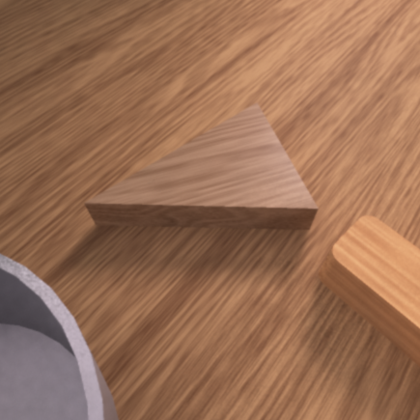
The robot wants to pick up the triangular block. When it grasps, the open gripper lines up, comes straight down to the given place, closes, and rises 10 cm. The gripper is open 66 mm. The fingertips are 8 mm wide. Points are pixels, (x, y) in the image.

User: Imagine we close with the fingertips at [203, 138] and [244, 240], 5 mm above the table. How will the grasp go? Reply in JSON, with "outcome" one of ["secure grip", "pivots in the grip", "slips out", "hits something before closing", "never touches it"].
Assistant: {"outcome": "secure grip"}
